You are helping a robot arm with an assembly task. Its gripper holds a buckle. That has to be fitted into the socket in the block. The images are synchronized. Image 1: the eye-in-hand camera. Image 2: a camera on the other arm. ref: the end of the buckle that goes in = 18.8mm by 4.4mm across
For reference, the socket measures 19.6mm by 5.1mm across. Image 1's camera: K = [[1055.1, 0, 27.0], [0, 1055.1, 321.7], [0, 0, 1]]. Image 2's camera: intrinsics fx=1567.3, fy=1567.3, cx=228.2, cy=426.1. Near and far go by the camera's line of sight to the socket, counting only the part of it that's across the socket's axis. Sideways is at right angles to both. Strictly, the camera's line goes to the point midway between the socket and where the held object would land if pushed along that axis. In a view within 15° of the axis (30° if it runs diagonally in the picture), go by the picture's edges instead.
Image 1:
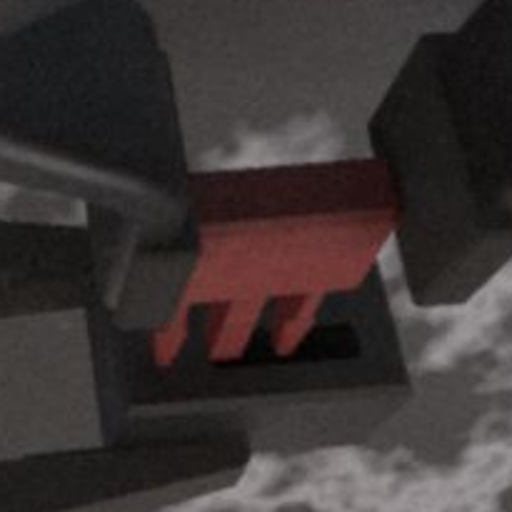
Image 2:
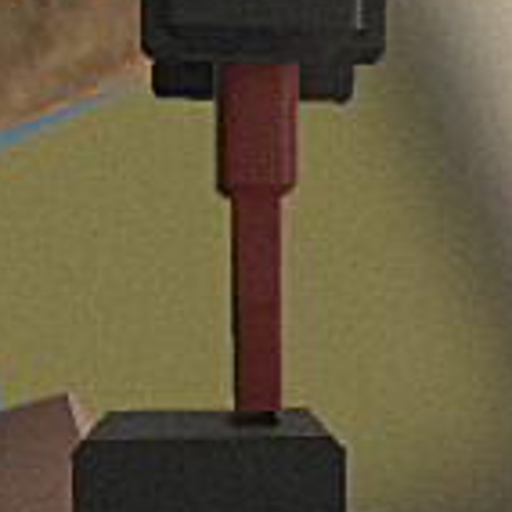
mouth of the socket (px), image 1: [283, 345]
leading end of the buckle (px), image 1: [220, 343]
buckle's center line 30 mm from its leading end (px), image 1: [271, 222]
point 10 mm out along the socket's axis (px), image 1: [305, 311]
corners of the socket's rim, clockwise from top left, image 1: [205, 332], [353, 321], [362, 358], [212, 369]
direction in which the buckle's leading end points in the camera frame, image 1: [0.00, 0.42, 0.91]
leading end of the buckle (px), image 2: [256, 402]
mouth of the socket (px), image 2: [253, 418]
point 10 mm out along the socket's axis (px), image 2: [252, 322]
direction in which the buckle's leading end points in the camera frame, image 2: [0.01, 0.99, 0.12]
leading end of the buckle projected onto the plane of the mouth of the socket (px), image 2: [256, 425]
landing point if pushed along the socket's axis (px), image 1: [217, 351]
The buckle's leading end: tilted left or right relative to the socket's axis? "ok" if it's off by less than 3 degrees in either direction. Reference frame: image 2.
ok
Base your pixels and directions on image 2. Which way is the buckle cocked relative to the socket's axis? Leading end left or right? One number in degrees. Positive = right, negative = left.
0
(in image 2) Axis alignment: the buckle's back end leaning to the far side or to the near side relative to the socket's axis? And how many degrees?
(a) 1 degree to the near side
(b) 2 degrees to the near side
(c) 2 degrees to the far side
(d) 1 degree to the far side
b
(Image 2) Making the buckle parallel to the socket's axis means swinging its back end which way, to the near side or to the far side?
far side
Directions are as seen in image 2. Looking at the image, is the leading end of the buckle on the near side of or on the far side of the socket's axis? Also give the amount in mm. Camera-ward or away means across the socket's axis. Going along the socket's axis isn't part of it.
near side, 8.7 mm
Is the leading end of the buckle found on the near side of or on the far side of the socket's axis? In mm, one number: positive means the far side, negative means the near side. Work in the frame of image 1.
-5.3
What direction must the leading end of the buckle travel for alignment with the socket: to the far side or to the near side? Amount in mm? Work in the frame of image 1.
far side, 5.3 mm
